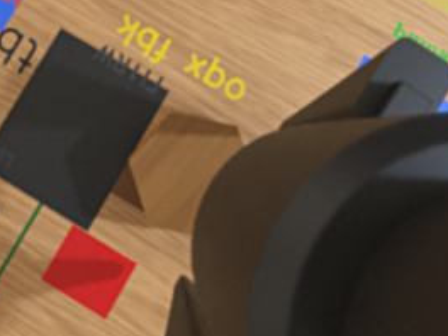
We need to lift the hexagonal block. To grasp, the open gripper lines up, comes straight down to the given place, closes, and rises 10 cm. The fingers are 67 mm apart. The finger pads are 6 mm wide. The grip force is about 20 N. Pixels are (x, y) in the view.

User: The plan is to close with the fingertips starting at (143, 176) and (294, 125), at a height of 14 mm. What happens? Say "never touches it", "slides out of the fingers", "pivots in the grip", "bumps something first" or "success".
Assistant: bumps something first
